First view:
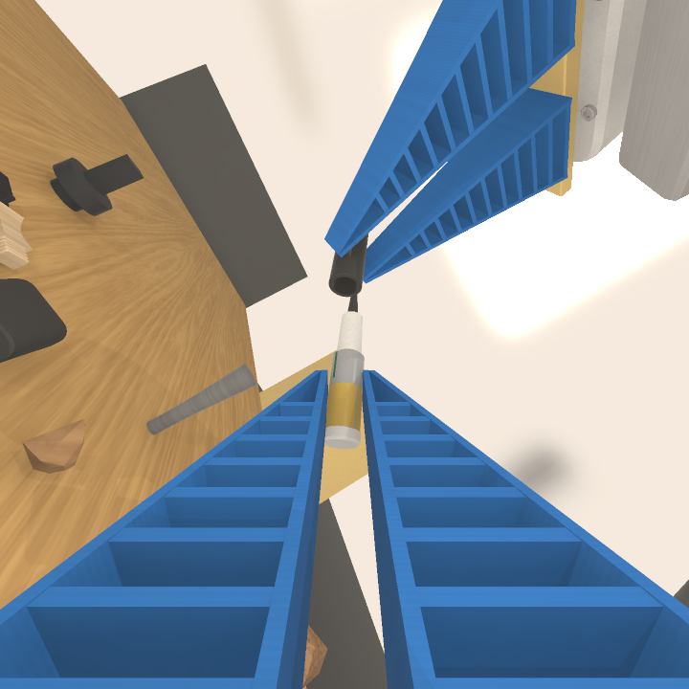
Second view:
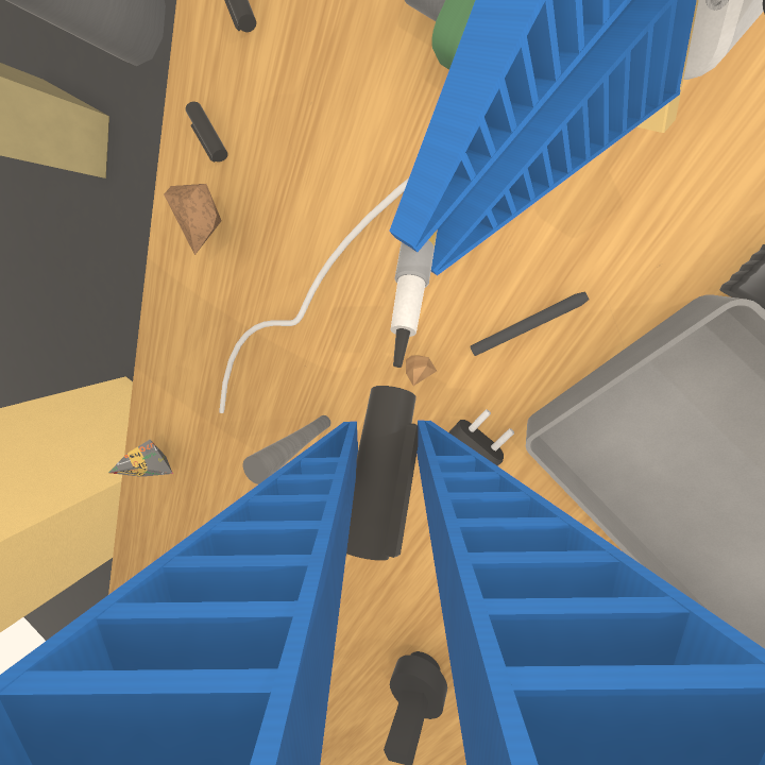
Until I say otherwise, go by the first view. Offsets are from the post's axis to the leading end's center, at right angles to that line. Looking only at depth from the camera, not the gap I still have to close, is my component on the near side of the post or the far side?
It's on the far side.

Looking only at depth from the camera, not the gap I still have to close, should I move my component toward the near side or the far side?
Toward the near side.

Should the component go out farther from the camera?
No

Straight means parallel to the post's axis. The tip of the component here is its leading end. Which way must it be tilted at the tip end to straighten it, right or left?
right

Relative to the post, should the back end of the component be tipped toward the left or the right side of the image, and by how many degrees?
Toward the left side, 2 degrees

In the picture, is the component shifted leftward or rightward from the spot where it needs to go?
It's shifted leftward.

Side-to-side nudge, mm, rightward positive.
3.4 mm

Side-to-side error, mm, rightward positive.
-3.4 mm
